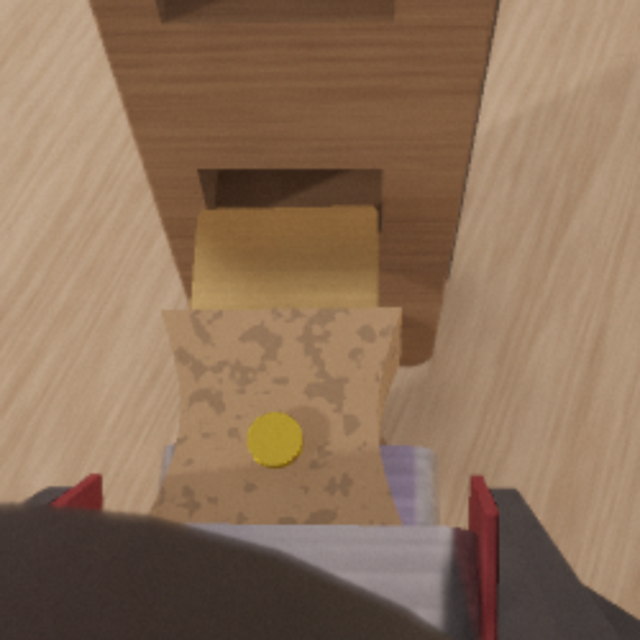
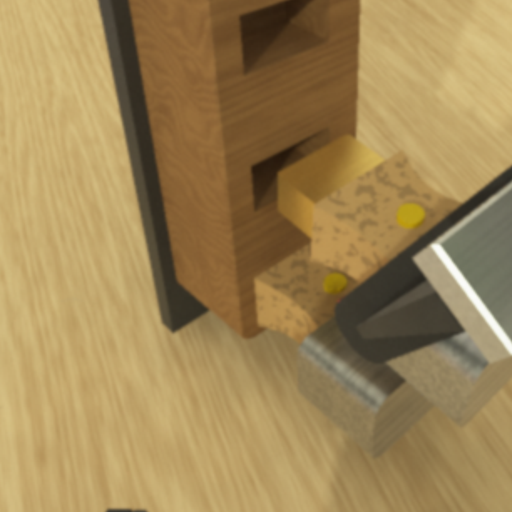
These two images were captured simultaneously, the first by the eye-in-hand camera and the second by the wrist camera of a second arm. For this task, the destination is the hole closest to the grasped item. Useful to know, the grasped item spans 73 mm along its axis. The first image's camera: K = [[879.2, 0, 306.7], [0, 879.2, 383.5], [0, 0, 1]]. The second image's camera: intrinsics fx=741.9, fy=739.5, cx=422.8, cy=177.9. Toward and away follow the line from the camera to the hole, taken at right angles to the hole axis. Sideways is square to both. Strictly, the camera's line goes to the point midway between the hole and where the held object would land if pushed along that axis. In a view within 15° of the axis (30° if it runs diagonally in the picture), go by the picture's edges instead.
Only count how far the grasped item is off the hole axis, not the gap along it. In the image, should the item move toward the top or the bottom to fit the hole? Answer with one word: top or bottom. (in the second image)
bottom
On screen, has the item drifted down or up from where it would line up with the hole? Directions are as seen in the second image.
Up
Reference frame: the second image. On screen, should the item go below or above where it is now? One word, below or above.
below
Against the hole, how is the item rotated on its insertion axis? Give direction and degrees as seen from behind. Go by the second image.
Anticlockwise 2°
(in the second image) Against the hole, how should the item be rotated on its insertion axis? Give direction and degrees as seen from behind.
Clockwise 2°
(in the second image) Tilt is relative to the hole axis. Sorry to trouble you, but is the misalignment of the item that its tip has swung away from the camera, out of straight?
No
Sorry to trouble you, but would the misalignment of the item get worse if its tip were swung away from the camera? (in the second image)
No
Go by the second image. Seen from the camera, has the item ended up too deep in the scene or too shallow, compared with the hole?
Too shallow
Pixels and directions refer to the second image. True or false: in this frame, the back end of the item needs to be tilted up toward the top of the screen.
True
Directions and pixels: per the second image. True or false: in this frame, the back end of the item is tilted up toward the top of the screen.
False
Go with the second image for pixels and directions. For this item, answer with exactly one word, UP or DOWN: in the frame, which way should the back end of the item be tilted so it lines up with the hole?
UP
